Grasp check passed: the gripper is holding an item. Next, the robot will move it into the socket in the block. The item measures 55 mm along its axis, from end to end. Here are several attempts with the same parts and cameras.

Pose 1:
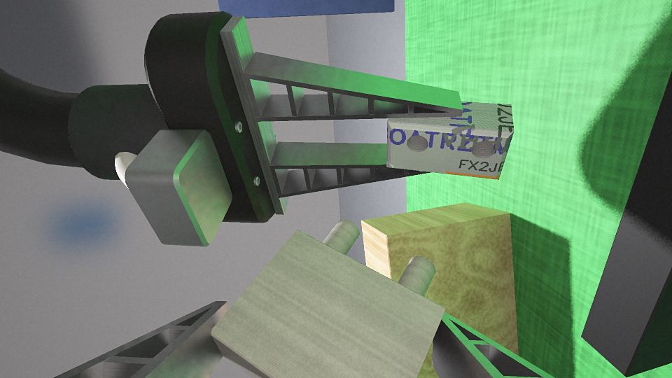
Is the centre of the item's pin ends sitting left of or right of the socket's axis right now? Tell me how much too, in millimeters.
left, 18.5 mm
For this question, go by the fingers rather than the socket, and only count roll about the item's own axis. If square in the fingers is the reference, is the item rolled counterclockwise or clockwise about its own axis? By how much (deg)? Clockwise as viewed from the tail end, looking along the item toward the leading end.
counterclockwise, 0.3 degrees
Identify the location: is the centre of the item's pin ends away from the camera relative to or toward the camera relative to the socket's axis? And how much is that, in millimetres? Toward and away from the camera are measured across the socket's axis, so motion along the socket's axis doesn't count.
toward, 1.4 mm
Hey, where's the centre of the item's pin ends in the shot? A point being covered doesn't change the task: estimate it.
(385, 245)

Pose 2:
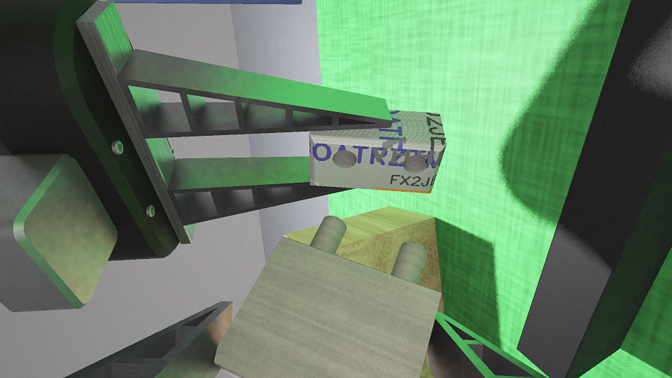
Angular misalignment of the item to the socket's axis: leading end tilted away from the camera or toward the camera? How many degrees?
toward, 5.3 degrees
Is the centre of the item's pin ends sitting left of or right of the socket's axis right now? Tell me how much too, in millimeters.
left, 2.6 mm
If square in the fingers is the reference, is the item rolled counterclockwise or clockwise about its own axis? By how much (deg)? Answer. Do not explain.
counterclockwise, 5.7 degrees
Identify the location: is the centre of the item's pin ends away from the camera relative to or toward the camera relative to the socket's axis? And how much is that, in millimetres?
away, 2.6 mm
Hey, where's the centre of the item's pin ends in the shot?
(373, 234)

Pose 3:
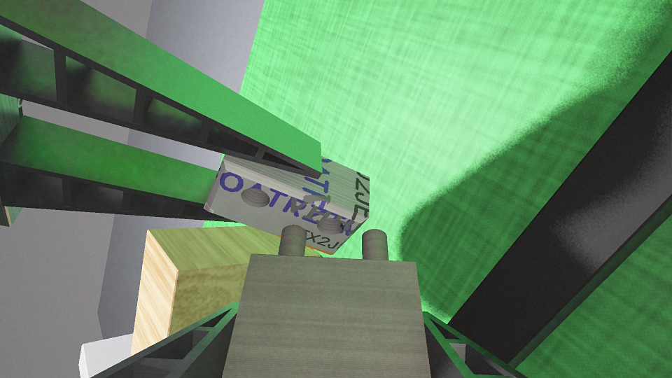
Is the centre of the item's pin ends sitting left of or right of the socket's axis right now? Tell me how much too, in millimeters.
right, 15.0 mm
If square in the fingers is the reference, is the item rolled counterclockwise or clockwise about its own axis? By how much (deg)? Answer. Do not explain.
0.0 degrees
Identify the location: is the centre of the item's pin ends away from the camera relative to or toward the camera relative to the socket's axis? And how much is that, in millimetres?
away, 5.2 mm
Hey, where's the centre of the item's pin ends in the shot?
(334, 233)

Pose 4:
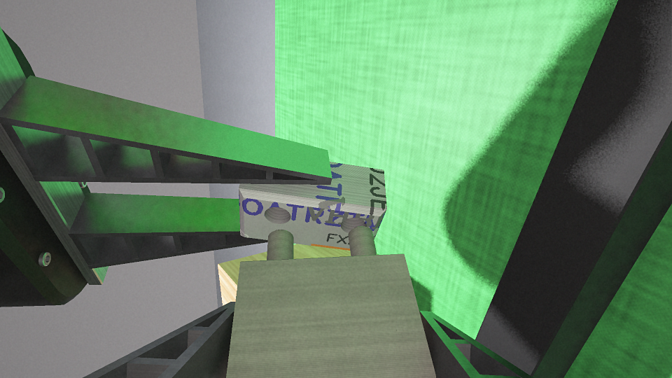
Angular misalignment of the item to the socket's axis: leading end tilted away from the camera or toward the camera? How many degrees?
away, 1.9 degrees
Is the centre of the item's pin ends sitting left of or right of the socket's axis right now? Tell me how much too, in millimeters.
right, 2.2 mm
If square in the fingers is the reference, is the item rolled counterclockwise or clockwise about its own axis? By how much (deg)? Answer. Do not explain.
clockwise, 0.2 degrees
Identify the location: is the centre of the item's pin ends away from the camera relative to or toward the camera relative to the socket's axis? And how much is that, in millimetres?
toward, 0.4 mm
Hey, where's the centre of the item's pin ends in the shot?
(320, 234)

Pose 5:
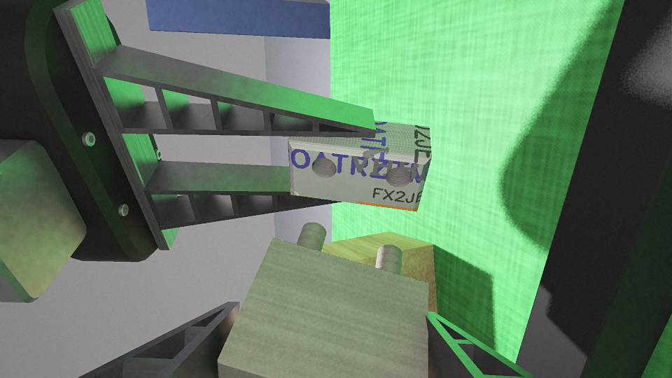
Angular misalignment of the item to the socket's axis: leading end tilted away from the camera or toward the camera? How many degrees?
away, 1.1 degrees
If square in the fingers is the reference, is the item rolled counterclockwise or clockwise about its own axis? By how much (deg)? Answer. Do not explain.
clockwise, 9.4 degrees
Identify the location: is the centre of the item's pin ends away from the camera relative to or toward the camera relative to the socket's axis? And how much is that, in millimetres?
away, 14.7 mm
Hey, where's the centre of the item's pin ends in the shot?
(352, 240)

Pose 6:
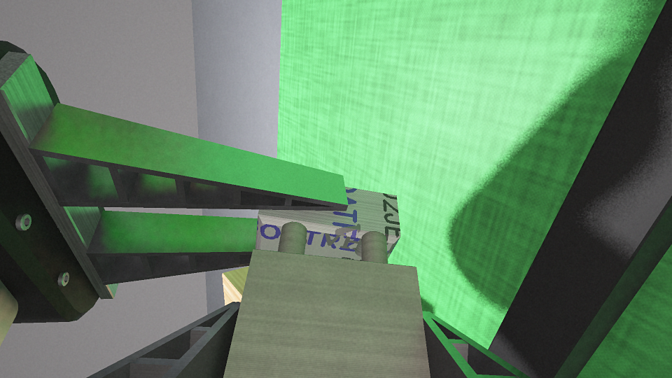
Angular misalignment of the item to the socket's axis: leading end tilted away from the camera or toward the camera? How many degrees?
0.0 degrees
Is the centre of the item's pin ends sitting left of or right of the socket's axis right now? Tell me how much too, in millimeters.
right, 0.9 mm
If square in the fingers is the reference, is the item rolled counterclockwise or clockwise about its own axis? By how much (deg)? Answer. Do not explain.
clockwise, 6.0 degrees
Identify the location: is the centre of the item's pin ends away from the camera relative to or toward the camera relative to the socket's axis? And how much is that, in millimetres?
toward, 10.8 mm
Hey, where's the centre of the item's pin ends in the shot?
(334, 232)

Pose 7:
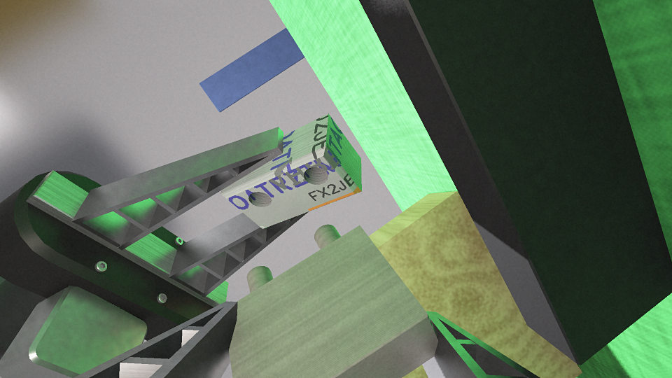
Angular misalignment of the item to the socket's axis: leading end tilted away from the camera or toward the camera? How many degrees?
away, 21.2 degrees
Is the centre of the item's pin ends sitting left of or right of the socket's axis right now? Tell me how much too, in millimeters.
right, 5.9 mm
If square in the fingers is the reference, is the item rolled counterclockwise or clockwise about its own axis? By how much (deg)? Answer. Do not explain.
counterclockwise, 26.8 degrees
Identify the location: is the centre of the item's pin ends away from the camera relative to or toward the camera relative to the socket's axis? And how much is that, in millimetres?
away, 6.1 mm
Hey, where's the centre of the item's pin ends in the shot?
(292, 253)

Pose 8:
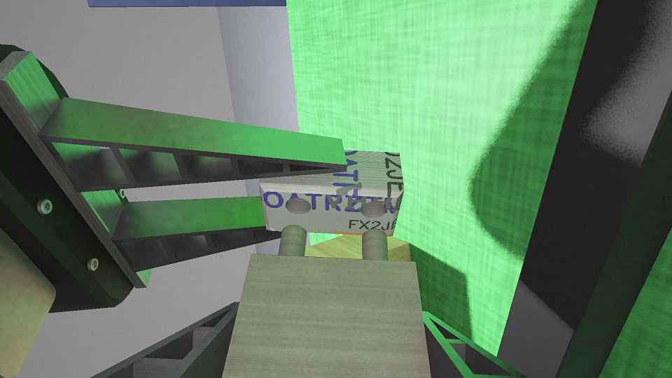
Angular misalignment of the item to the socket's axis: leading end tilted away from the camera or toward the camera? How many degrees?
0.0 degrees
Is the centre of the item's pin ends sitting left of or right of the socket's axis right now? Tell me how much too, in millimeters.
0.0 mm
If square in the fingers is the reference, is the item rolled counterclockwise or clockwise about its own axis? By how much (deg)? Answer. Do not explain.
0.0 degrees
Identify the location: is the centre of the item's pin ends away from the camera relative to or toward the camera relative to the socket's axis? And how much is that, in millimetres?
0.0 mm
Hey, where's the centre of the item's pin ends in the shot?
(334, 233)
